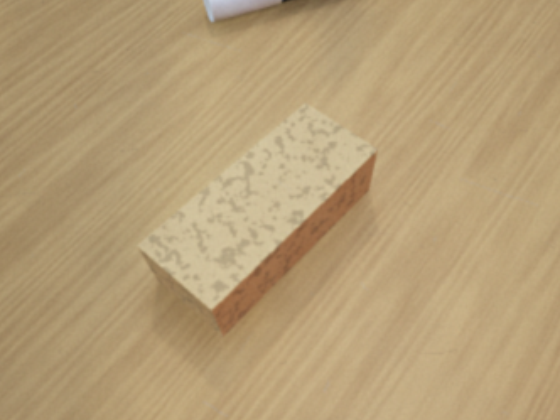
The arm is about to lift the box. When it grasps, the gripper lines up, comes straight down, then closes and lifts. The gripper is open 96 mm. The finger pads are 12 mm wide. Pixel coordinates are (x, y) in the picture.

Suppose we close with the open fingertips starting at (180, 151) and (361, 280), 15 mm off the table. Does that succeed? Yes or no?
Yes
